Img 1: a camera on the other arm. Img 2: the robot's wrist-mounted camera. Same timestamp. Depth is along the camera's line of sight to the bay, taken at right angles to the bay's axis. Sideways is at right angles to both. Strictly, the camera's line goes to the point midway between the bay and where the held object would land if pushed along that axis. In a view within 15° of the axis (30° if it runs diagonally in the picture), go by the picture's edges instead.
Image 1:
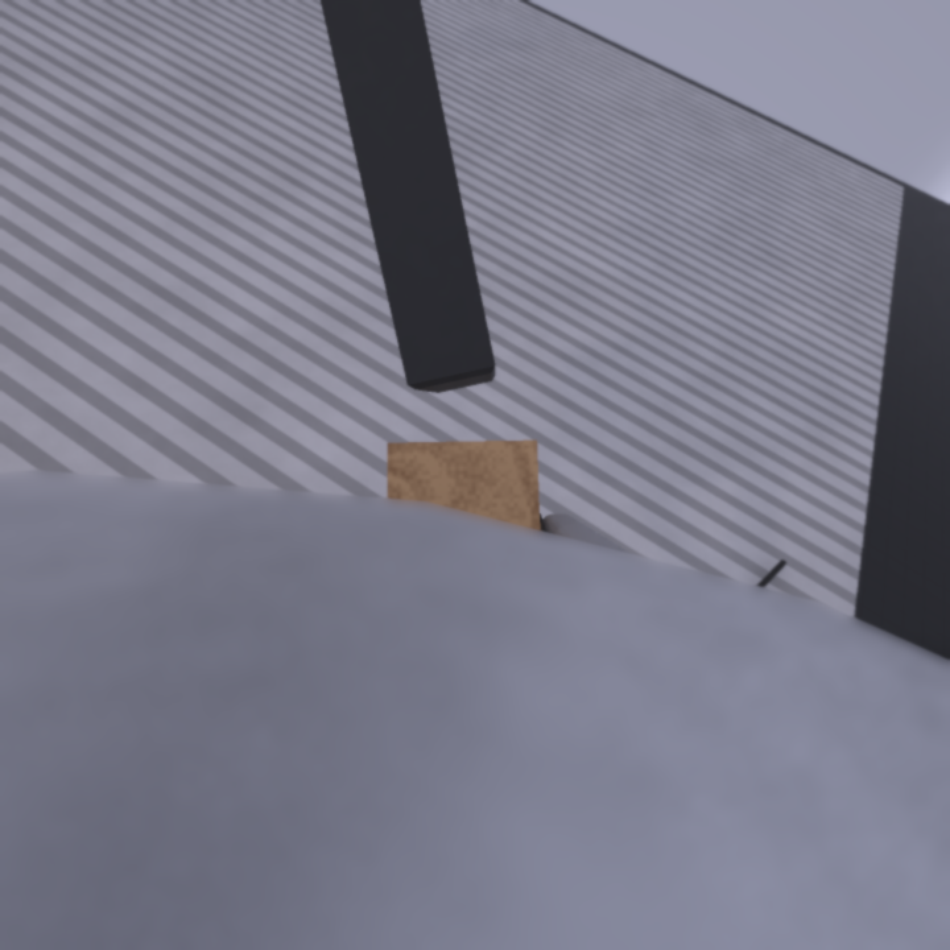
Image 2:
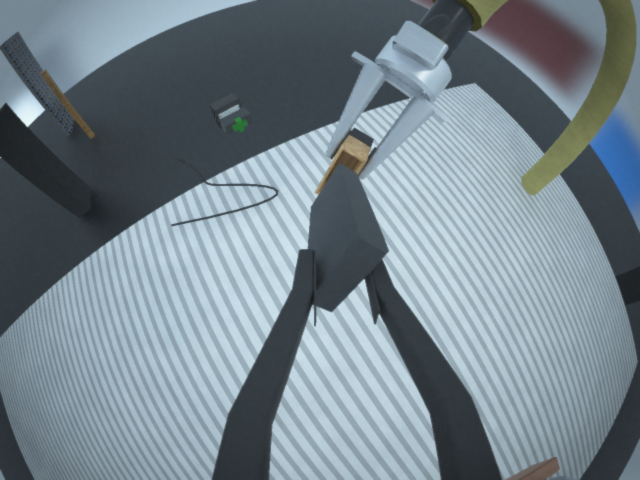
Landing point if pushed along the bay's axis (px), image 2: [337, 180]
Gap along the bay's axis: 18.1 mm

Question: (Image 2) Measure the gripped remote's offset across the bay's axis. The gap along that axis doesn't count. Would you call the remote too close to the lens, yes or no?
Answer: No

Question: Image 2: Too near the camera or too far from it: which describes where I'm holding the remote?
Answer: Too far from it.
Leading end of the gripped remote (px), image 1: [459, 384]
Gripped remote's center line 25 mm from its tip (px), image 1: [435, 271]
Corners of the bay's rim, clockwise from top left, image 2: [342, 150], [362, 162], [335, 202], [318, 191]
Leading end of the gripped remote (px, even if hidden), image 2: [333, 189]

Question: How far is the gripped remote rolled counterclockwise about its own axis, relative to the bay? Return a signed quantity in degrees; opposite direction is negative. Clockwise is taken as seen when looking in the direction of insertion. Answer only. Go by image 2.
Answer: -4
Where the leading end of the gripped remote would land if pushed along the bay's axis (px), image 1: [461, 465]
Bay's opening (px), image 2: [338, 177]

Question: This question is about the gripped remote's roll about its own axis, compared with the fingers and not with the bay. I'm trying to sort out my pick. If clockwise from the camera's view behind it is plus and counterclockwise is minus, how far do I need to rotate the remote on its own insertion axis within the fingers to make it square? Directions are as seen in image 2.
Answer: -30°

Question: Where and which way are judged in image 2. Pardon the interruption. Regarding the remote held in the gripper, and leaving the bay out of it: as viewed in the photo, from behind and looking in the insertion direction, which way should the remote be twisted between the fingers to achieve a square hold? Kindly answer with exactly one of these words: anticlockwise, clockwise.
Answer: anticlockwise

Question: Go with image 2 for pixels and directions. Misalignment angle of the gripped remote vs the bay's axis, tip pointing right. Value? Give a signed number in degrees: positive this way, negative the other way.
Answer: -12

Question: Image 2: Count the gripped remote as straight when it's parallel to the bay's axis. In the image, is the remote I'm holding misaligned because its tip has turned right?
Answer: No

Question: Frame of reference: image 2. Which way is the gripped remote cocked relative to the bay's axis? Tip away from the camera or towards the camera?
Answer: Away

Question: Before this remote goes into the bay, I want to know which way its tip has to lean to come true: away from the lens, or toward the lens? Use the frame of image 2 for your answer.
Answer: Toward the lens
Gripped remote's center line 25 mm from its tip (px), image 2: [334, 201]
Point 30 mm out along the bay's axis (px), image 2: [330, 193]
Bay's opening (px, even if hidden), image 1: [463, 463]

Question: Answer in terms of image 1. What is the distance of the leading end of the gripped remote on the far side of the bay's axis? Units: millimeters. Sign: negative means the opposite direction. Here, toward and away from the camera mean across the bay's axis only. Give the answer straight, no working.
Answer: 3.0

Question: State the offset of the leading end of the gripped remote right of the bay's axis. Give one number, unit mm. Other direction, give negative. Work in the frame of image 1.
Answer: -0.6

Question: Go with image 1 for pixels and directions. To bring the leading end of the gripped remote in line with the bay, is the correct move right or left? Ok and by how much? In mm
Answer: 0.6 mm right
